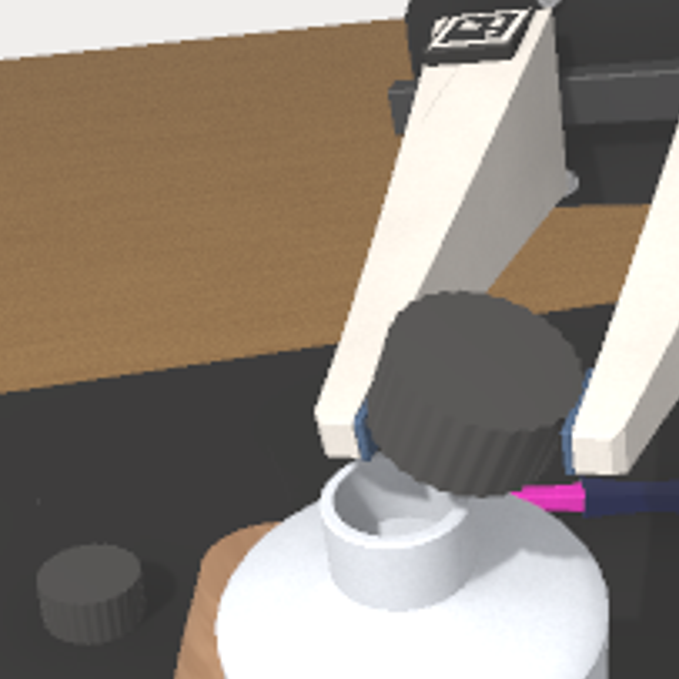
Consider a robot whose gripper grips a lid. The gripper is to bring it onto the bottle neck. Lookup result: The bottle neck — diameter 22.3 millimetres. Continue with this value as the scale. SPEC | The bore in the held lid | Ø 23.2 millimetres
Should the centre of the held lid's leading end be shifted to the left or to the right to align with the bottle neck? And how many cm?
1.0 cm left

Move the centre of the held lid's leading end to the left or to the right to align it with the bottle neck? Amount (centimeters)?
1.0 cm left

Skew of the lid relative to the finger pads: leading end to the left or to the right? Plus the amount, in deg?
26 degrees left

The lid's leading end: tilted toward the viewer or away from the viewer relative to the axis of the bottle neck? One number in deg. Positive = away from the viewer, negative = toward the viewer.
9

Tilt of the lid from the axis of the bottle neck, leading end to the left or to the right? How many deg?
19 degrees left

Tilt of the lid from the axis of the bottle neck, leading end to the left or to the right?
Left

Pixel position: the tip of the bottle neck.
(395, 494)

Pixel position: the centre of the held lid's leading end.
(458, 425)

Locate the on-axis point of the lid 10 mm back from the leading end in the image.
(480, 373)

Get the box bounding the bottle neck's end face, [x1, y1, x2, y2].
[322, 449, 469, 543]

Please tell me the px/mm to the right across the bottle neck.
6.9

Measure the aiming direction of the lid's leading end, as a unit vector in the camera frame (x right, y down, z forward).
[-0.17, 0.60, 0.78]

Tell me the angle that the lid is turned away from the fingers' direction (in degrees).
92

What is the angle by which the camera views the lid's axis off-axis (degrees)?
48

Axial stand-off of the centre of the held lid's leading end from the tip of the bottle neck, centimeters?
1.0 cm

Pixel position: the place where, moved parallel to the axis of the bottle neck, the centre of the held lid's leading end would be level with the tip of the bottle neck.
(462, 479)

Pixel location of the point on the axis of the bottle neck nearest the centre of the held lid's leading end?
(389, 441)
